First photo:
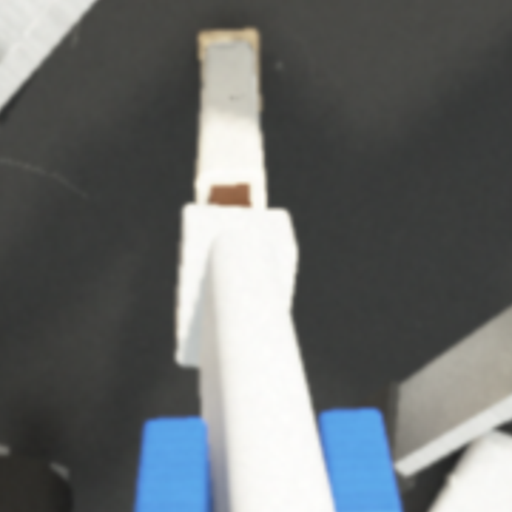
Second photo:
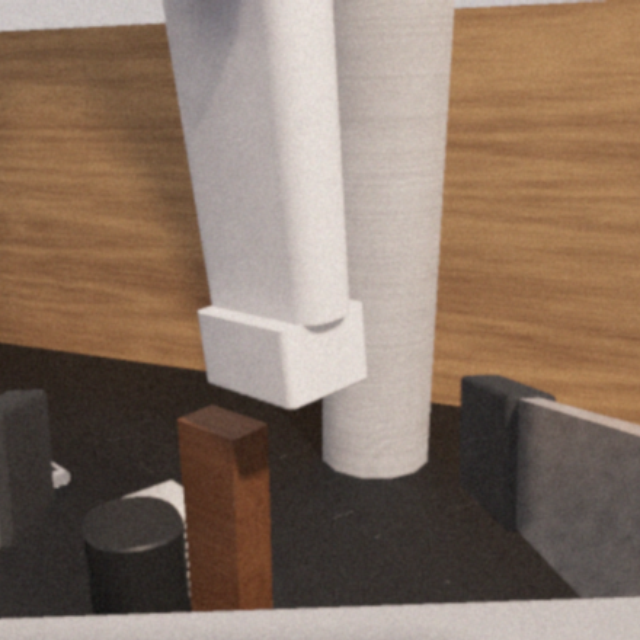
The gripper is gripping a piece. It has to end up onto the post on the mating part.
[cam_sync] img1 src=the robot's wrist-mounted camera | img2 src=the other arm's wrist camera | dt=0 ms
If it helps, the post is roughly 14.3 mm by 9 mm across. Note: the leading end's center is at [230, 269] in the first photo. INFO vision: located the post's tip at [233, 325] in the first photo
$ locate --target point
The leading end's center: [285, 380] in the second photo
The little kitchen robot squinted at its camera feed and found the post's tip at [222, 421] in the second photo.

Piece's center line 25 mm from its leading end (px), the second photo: [267, 221]
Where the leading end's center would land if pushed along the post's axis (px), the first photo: [230, 241]
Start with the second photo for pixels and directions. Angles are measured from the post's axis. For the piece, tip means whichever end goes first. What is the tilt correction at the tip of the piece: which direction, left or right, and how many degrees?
Left, 5°
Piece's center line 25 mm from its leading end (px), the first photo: [241, 353]
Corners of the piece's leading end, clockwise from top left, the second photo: [205, 382], [280, 354], [370, 377], [291, 411]
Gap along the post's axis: 11.7 mm
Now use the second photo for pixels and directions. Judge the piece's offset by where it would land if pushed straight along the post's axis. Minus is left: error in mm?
11.0 mm
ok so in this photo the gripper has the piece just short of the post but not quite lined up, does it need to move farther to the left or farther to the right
farther to the left
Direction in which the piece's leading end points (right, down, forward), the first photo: [-0.10, -0.60, 0.79]
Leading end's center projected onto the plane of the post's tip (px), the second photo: [287, 446]
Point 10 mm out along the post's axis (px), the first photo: [233, 352]
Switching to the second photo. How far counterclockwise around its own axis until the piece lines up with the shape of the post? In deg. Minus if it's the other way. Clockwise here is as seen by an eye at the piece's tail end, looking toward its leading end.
8
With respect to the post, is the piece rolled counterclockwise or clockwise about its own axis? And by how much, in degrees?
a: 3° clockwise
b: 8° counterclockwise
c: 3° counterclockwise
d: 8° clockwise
d
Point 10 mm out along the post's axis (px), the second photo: [219, 368]
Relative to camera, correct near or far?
Far
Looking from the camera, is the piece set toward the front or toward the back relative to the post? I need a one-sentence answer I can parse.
It is set toward the front.
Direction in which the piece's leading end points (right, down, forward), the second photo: [0.12, 0.91, 0.40]
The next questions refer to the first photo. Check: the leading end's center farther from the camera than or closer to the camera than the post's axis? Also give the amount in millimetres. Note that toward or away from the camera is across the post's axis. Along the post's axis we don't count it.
15.7 mm closer
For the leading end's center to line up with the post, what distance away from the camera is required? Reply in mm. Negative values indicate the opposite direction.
15.7
